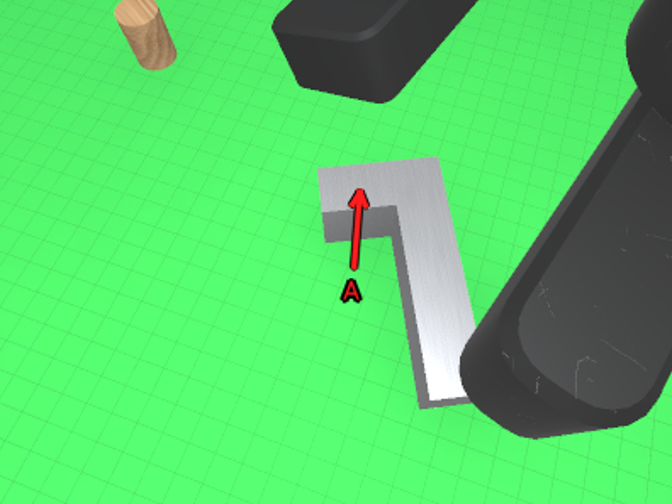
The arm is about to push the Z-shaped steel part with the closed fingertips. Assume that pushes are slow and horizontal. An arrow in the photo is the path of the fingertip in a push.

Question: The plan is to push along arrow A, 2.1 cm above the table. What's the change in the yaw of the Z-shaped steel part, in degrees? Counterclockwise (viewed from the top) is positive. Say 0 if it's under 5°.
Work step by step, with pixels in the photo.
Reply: The push goes from [354, 267] to [359, 192].
In the photo, it goes mostly up.
The center of mass is at [428, 279].
The push's line passes left of the center of mass.
Pushing up, left of the center of mass, turns it clockwise.
Answer: -13
